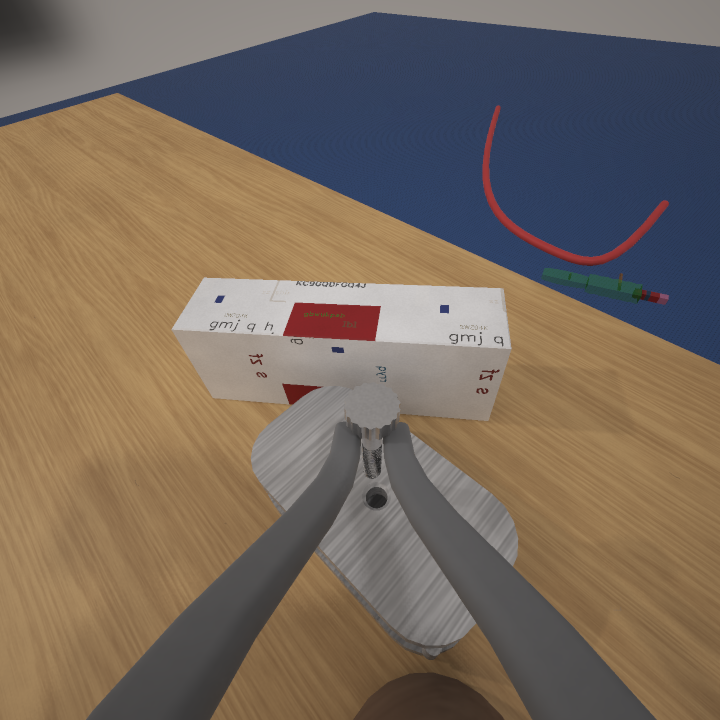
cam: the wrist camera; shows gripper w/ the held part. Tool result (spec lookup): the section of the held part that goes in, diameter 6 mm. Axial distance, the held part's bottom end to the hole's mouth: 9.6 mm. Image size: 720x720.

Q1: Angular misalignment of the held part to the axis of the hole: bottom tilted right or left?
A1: Left

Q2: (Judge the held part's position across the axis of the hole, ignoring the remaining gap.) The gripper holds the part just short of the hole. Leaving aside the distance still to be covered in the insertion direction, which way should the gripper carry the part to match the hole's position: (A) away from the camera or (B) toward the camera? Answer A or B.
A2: B
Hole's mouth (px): (376, 496)
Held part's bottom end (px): (372, 470)
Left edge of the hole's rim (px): (365, 497)
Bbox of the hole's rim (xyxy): [365, 485, 387, 506]
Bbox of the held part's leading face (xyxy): [363, 462, 380, 479]
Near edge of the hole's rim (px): (377, 506)
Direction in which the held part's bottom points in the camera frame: [0.02, 0.65, 0.76]
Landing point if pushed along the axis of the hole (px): (373, 482)
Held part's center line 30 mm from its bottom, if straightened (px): (366, 421)
